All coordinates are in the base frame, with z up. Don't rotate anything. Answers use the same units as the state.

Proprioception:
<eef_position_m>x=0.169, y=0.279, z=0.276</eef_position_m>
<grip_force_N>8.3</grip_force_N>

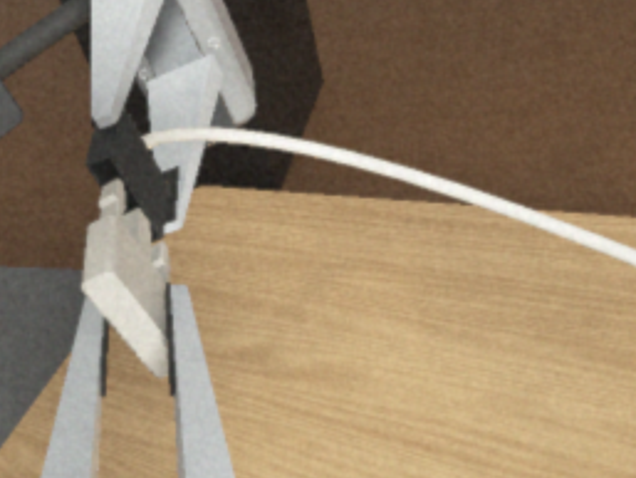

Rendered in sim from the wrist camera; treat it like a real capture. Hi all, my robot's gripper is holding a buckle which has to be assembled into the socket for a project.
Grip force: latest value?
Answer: 8.3 N
